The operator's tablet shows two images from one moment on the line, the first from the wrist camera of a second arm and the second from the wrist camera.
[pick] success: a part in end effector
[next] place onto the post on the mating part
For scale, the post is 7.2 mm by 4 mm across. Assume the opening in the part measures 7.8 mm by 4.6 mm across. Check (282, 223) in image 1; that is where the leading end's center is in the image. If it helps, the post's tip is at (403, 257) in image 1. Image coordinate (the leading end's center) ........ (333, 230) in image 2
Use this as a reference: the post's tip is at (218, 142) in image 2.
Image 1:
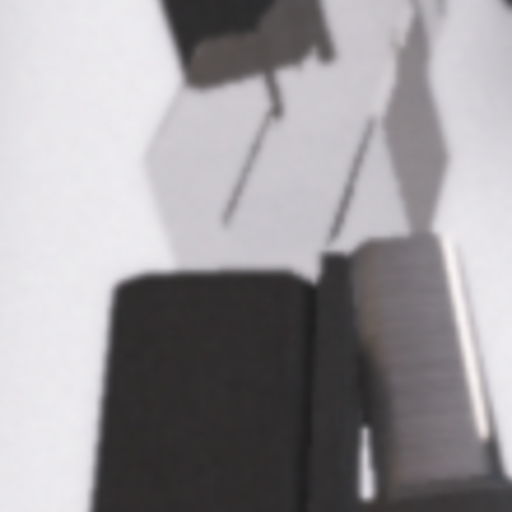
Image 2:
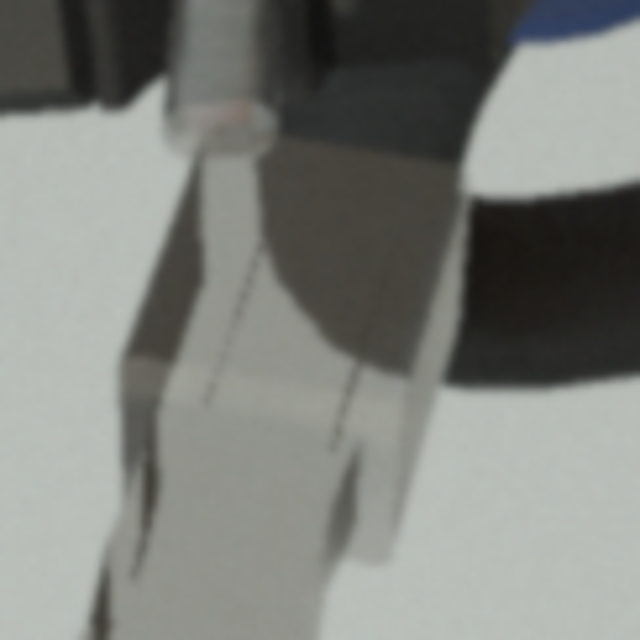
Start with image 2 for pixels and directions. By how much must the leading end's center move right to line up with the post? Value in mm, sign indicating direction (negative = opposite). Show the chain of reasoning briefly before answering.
Leading end at (333, 230), post at (218, 142)
Gap along the axis ≈ 8.3 mm
Pushed straight on, it lands at (338, 140)
Its miss has a component of 119.9 px right
Scale that way ≈ 16.31 px/mm
Offset = 119.9 / 16.31 = 7.4 mm
Final answer: -7.4

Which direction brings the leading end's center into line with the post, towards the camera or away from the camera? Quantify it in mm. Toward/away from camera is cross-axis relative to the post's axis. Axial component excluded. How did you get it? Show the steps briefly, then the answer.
Image 2: leading end at (333, 230), post at (218, 142)
Image 1: leading end at (282, 223), post at (403, 257)
Let g be the gap along the axis, d the offset away from image 2's camera, and s the offset to the right in image 2
s ≈ 7.4 mm
In image 2 it looks 4.2 mm out along the axis: 0.61 g + 0.79 d - 0.03 s = 4.2
In image 1 it looks 3.4 mm out along the axis: 0.43 g - 0.89 d - 0.13 s = 3.4
Solving: g = 8.4 mm, d = -0.9 mm
Final answer: 0.9 mm away

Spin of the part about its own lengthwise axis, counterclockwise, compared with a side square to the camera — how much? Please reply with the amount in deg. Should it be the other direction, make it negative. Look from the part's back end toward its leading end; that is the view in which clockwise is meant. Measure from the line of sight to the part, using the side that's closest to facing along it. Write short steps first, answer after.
Across its leading end, its midline runs from (204, 208) to (464, 252)
Square to the camera, that would run from (207, 185) to (459, 275)
So it's rolled about 13° counterclockwise
Final answer: 13

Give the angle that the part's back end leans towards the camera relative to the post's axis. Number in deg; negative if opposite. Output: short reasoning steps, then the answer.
If it were straight, the part would be seen about 39° from end-on
It's seen about 41° from end-on
Its back end leans 41 - 39 = 2° away from the camera, so its leading end points towards the camera
Final answer: -2

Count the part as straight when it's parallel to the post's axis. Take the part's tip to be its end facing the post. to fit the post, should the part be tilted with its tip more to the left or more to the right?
left

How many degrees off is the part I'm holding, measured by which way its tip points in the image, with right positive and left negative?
10°

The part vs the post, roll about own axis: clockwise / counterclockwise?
clockwise

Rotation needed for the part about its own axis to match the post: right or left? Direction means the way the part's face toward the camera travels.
left

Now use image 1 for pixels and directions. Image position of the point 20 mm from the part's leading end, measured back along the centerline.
(326, 103)

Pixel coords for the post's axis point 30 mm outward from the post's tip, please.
(374, 80)

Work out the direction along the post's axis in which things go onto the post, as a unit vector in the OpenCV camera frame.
[0.16, 0.50, -0.85]

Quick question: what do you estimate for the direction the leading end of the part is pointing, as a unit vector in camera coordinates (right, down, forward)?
[-0.03, 0.51, -0.86]

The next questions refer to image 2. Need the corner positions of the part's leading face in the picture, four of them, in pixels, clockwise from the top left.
(203, 119), (472, 164), (456, 336), (204, 292)

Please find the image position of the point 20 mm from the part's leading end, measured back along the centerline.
(256, 468)

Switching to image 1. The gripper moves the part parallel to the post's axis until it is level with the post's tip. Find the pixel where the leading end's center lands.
(285, 279)
